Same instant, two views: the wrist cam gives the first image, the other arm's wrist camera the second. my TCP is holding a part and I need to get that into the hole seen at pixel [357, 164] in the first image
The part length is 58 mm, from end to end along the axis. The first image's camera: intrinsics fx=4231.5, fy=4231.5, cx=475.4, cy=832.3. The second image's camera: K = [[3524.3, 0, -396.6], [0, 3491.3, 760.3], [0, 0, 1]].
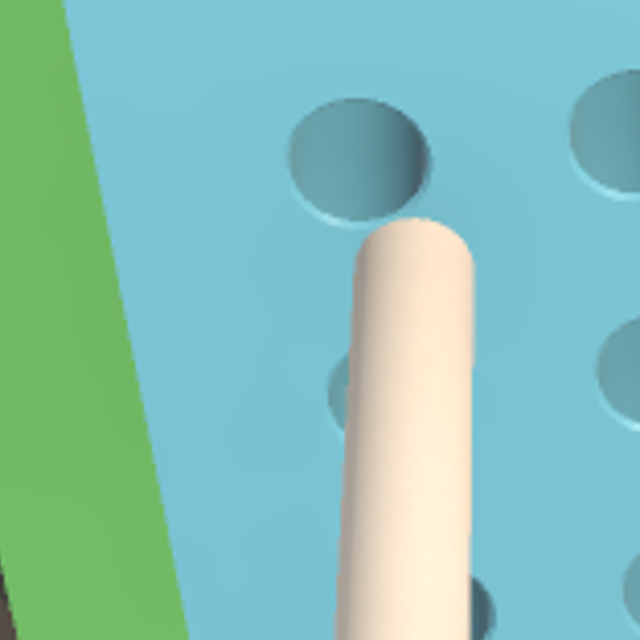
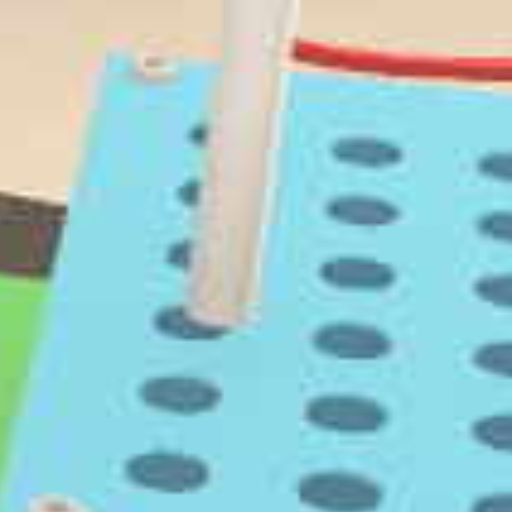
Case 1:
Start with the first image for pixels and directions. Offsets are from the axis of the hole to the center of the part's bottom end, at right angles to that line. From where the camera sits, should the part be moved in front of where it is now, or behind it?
in front
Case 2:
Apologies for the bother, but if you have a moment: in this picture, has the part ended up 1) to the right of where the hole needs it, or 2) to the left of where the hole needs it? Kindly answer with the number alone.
1
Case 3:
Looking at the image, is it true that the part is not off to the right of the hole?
No
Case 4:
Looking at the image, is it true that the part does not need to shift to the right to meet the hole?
Yes
